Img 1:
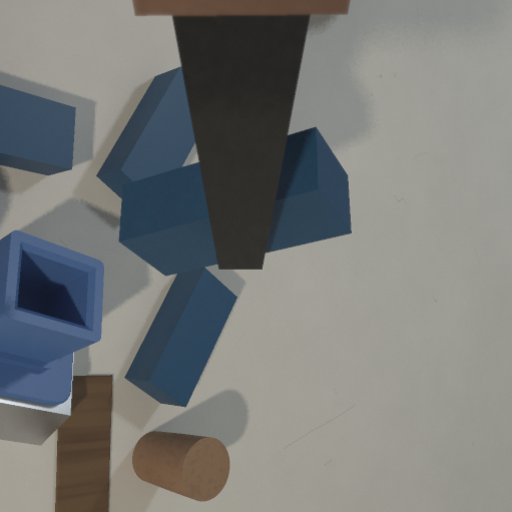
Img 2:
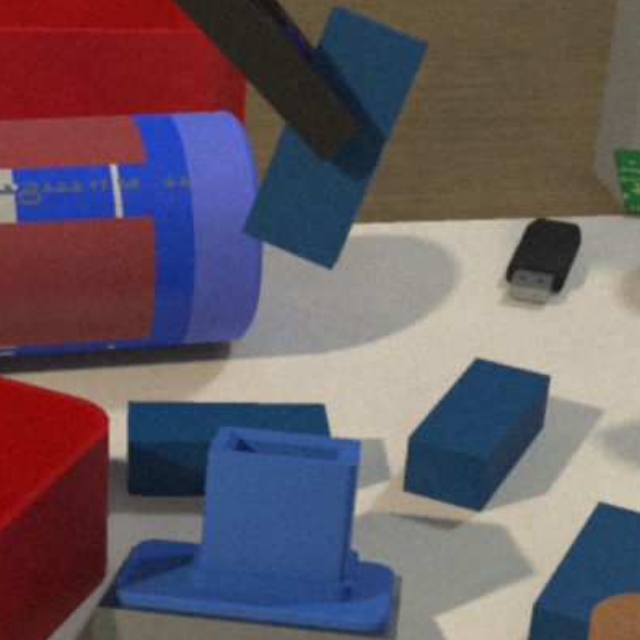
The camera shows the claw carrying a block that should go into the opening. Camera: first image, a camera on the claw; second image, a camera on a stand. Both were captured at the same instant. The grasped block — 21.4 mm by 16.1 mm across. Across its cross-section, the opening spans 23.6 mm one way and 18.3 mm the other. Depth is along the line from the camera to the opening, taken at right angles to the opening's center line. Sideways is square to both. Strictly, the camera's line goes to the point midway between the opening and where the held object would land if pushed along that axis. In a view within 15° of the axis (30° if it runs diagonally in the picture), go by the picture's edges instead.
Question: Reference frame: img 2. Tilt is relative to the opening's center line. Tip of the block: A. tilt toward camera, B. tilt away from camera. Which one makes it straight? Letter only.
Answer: A
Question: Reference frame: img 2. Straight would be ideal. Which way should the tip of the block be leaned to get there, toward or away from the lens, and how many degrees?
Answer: Toward the lens, 2°
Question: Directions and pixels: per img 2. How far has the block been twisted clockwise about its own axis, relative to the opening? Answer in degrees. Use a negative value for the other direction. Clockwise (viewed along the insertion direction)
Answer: 2
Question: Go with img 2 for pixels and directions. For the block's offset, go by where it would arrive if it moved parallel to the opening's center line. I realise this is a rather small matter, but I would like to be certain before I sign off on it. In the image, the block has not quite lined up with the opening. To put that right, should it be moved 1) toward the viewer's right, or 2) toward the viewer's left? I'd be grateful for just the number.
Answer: 1
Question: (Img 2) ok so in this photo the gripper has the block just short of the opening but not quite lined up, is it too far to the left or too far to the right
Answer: too far to the left
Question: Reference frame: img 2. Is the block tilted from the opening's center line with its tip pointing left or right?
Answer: left
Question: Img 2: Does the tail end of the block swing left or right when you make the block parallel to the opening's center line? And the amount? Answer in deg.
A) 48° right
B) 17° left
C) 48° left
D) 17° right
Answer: B
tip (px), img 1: [144, 232]
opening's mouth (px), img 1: [57, 287]
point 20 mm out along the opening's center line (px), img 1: [96, 266]
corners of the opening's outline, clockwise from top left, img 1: [25, 247], [91, 271], [88, 325], [20, 305]
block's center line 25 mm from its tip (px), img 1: [230, 209]
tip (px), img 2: [290, 246]
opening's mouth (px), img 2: [286, 445]
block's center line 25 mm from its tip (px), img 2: [333, 141]
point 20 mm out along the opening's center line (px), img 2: [294, 359]
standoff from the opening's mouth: 45.2 mm
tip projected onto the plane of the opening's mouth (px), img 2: [272, 444]
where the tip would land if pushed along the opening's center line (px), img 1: [48, 285]
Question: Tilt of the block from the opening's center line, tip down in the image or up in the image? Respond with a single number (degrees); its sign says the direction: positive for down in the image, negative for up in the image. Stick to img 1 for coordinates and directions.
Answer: -12
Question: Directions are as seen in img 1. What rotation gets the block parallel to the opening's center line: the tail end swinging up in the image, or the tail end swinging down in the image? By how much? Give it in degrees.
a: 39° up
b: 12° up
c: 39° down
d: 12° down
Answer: b
